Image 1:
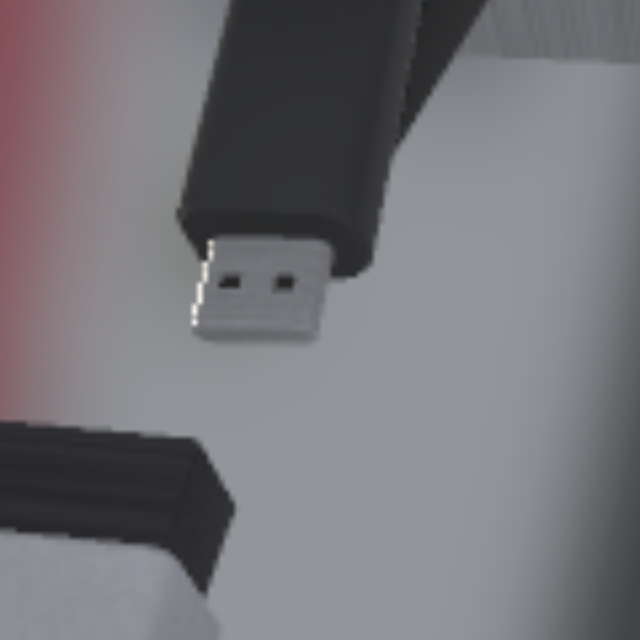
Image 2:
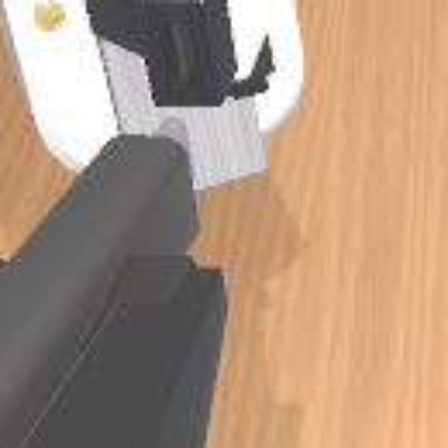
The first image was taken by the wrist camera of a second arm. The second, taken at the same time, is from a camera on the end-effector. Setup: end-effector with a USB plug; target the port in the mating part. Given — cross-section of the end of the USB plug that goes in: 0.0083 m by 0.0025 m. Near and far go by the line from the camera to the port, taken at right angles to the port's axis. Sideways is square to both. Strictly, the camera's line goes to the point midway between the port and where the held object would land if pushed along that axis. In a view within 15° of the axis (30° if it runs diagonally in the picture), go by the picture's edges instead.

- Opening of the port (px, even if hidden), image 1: [113, 461]
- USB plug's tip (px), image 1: [253, 335]
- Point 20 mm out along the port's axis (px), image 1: [211, 208]
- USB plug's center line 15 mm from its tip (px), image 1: [295, 148]
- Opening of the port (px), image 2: [178, 55]
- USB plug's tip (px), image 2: [179, 150]
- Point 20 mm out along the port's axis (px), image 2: [124, 159]
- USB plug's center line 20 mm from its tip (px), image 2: [98, 265]
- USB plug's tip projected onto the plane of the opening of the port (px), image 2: [206, 92]
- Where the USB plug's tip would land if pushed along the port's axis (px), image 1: [199, 488]
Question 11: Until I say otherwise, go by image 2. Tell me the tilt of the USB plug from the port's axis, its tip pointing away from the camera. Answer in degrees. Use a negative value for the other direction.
1
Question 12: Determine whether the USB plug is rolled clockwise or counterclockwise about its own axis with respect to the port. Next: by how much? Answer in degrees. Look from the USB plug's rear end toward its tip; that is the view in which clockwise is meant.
0°
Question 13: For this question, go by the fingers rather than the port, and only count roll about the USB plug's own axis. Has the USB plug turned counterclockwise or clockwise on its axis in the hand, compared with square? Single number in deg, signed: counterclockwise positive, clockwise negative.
0
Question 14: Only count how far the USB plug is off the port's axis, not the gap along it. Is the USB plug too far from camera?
Yes
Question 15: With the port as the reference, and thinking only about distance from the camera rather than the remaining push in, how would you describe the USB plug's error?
Further from the camera than the target
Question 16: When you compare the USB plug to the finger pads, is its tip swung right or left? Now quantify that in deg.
5° right
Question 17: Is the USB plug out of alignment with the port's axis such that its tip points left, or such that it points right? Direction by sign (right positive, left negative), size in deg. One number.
6
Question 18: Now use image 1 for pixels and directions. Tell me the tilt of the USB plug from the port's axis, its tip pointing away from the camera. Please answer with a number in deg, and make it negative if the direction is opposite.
3
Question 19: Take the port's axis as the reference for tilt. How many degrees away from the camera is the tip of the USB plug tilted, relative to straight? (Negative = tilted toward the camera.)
3°
